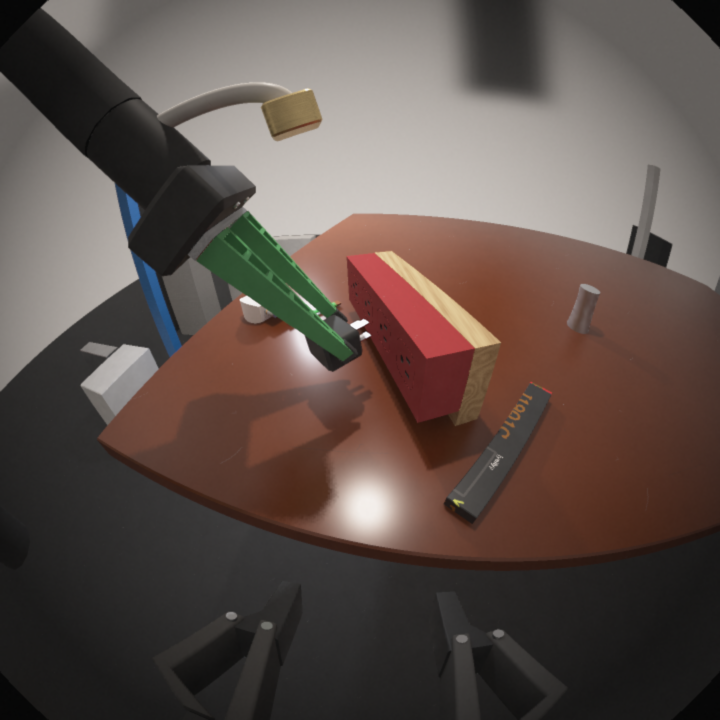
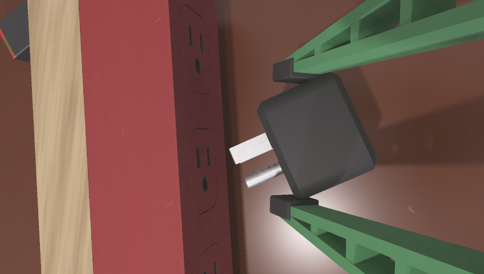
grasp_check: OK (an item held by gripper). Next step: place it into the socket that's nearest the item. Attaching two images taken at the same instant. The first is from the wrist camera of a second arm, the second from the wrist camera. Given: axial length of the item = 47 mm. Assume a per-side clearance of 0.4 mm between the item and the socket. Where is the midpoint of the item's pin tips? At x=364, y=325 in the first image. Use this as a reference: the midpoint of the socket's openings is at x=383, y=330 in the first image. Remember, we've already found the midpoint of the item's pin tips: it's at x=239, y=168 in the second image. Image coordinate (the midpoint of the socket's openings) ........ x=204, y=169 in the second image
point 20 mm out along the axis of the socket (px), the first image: x=360, y=334
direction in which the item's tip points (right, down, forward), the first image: [0.80, -0.47, 0.37]
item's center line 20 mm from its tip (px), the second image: x=287, y=147
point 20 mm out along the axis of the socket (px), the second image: x=251, y=167
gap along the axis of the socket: 17 mm
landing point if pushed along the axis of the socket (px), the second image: x=197, y=170
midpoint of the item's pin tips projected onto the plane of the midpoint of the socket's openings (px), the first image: x=383, y=322
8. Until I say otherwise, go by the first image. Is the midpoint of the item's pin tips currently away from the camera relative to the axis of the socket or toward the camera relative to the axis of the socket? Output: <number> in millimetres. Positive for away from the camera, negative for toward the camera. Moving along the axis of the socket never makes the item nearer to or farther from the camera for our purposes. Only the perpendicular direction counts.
-4
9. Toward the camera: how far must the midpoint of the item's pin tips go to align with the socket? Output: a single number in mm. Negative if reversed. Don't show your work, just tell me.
-4
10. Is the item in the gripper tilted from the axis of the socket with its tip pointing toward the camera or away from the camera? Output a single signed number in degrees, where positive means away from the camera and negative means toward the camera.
14
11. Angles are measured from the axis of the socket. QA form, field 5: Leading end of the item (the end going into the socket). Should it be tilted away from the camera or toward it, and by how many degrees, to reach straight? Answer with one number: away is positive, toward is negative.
-14°
